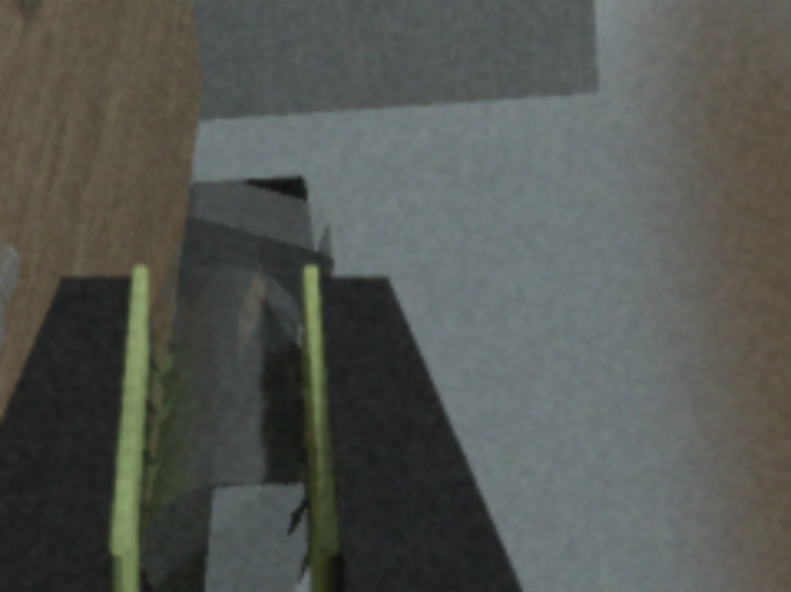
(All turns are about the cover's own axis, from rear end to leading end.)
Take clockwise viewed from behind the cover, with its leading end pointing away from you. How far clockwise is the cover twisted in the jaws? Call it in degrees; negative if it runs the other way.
18

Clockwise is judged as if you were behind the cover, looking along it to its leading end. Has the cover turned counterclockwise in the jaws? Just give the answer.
no

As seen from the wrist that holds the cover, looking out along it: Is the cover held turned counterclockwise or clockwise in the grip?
clockwise
